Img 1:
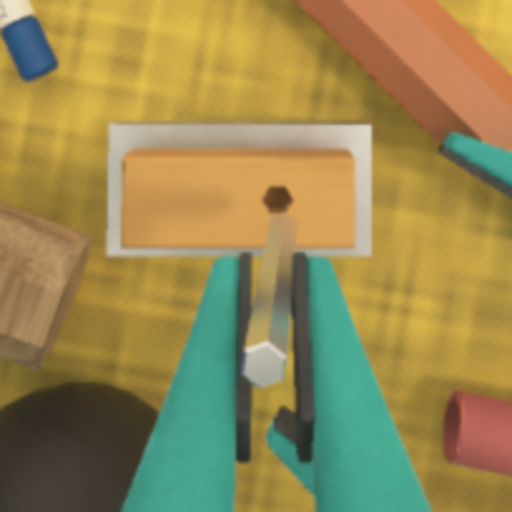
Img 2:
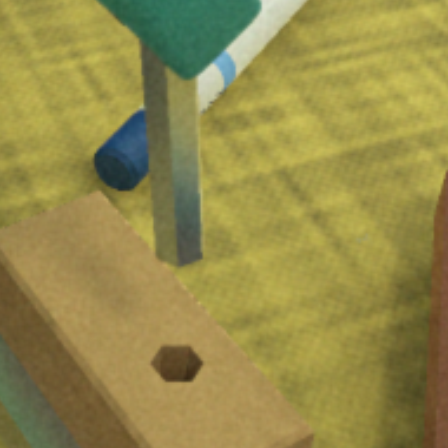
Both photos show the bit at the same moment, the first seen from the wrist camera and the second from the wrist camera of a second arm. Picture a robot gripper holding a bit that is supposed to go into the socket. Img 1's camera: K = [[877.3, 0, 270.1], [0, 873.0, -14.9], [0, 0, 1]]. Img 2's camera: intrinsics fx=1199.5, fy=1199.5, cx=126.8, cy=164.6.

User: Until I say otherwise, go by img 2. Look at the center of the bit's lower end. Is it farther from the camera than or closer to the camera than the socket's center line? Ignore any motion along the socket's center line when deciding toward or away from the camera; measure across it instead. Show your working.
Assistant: Leading end at [180, 251], socket at [177, 363]
Gap along the axis ≈ 21.8 mm
Pushed straight in, it lands at [170, 369]
Its miss has a component of 7.3 px closer to the camera
Scale that way ≈ 5.98 px/mm
Offset = 7.3 / 5.98 = 1.2 mm
=> Closer

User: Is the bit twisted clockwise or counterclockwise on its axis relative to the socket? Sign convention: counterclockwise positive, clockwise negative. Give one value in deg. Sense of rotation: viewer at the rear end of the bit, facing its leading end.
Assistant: +21

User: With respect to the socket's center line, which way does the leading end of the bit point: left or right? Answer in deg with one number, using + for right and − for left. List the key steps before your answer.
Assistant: Leading end at [180, 251]
20 mm back along its center line: [172, 117]
If it were straight, that would be at [191, 119]
The difference has a component of 18.7 px left
At about 9.32 px/mm, that's 18.7 / 9.32 = 2.0 mm
Its rear end leans asin(2.0 / 20) = 6° that way, so its leading end points right
=> +6

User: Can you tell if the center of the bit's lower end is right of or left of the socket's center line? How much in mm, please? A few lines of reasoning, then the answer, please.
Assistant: Leading end at [180, 251], socket at [177, 363]
Gap along the axis ≈ 21.8 mm
Pushed straight in, it lands at [170, 369]
Its miss has a component of 6.1 px left
Scale that way ≈ 7.68 px/mm
Offset = 6.1 / 7.68 = 0.8 mm
=> Left, 0.8 mm
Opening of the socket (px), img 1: [277, 199]
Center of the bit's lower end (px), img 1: [282, 226]
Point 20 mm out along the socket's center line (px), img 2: [186, 255]
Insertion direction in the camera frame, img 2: [-0.03, 0.75, 0.66]
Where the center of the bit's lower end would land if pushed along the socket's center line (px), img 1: [279, 206]
